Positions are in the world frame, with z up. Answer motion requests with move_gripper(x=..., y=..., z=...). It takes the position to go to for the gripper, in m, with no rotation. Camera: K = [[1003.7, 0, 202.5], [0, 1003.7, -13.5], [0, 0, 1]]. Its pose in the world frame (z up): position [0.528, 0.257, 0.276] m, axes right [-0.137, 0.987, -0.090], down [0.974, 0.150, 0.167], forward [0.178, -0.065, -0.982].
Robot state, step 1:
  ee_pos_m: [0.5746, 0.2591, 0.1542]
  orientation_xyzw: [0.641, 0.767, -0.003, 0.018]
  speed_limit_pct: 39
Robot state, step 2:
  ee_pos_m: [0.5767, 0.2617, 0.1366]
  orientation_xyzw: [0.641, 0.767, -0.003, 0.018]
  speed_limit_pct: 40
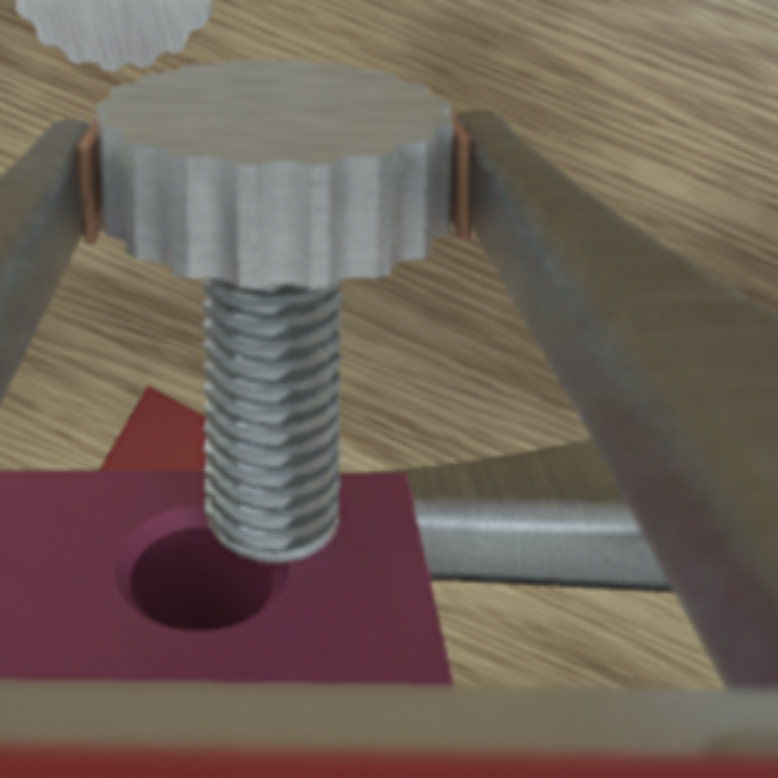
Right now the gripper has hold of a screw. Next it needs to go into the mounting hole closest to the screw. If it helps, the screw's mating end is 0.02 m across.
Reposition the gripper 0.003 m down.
move_gripper(x=0.5767, y=0.2617, z=0.1336)
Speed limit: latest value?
40%
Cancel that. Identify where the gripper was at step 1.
[0.5746, 0.2591, 0.1542]
